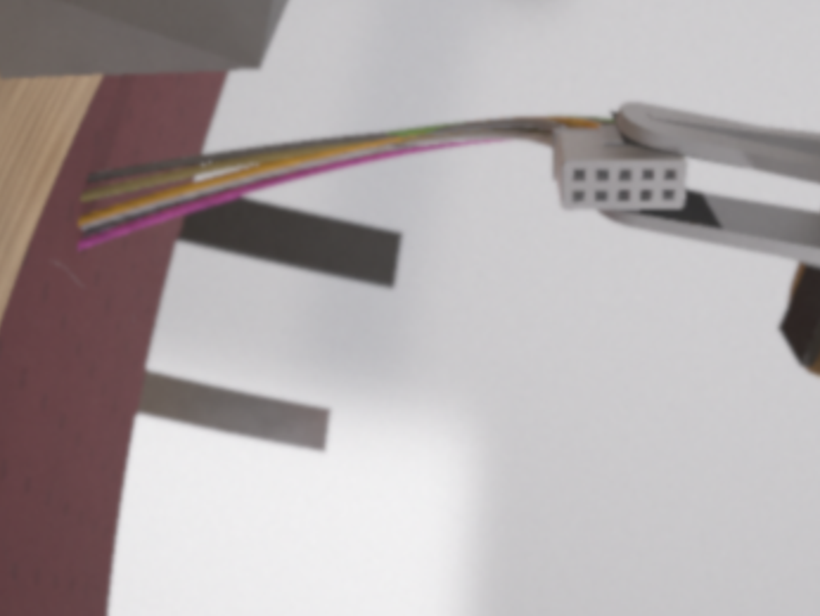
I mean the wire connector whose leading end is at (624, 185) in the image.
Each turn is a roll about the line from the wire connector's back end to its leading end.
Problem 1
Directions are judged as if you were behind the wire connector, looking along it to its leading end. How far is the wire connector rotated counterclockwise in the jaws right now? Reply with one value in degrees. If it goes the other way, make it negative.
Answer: -13
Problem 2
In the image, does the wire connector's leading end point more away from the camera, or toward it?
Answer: Toward
